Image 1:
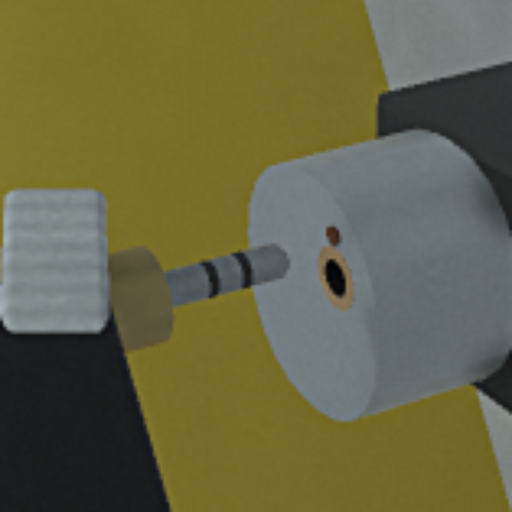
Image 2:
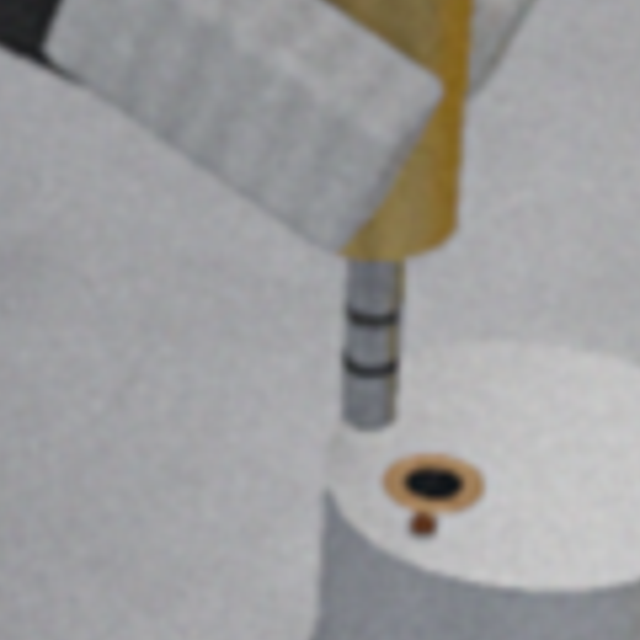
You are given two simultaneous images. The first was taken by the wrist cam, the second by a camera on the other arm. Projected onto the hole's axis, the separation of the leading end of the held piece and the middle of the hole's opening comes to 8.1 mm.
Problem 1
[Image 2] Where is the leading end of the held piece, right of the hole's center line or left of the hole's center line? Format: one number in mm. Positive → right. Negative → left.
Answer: -4.4
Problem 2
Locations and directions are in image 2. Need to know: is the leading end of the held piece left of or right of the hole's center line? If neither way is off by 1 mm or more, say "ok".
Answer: left
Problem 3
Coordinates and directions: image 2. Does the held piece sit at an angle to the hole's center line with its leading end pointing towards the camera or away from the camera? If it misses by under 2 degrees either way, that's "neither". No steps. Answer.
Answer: neither
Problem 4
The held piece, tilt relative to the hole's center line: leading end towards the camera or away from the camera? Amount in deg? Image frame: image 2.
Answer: away, 1 degree
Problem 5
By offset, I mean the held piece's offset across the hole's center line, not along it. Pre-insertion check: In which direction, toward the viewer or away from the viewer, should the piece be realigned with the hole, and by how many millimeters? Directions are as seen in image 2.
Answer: Away from the viewer, 5.5 mm
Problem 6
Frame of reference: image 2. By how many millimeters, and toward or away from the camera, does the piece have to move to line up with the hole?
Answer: 5.5 mm away from the camera.
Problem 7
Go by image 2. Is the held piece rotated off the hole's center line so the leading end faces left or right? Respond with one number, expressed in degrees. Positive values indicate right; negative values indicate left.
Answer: 1
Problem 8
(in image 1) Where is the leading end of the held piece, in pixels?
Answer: (282, 259)
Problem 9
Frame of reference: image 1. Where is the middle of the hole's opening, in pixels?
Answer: (335, 278)
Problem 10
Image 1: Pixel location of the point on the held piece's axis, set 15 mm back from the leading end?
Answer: (140, 296)
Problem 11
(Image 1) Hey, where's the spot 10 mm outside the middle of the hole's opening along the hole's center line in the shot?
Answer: (247, 303)
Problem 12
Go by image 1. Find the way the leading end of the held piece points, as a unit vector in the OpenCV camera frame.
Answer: [0.92, -0.22, 0.33]
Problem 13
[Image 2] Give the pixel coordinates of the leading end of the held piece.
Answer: (368, 421)
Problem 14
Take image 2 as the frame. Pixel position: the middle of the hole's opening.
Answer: (433, 483)
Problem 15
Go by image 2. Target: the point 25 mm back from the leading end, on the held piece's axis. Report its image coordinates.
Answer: (386, 38)
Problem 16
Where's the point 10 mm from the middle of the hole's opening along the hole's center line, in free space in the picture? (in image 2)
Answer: (446, 350)
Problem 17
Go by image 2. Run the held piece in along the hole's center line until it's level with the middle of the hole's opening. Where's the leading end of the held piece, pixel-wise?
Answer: (360, 529)
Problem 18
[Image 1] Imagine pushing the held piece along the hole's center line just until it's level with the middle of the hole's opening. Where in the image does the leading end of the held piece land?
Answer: (355, 239)
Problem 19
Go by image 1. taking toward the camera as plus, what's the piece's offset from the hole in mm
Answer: +6.3 mm
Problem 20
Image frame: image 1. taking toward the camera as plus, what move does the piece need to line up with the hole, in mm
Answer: -6.3 mm
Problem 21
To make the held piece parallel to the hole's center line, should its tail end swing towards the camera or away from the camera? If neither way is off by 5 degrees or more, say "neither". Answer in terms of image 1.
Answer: neither
